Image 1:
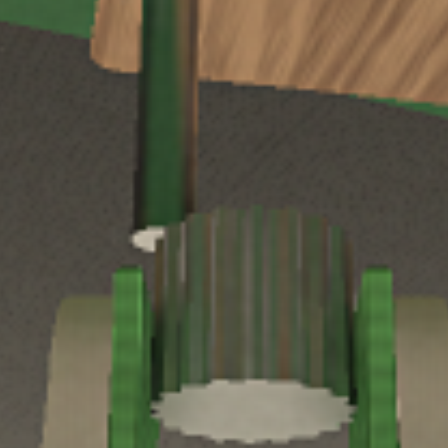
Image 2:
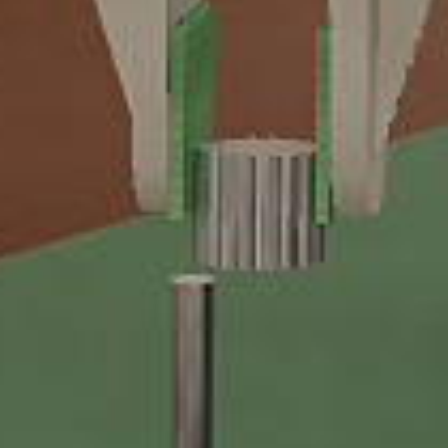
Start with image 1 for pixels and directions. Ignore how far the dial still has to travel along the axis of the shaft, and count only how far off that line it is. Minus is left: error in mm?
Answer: 7.4 mm
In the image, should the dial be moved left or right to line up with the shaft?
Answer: Left
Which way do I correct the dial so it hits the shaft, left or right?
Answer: left
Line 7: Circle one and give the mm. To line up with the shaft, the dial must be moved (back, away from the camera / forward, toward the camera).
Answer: Back, away from the camera, 3.5 mm
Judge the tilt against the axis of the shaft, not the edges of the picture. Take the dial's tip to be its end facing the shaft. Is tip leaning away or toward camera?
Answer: away
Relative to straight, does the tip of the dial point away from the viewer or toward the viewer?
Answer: away
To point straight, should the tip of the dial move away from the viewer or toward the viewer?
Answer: toward
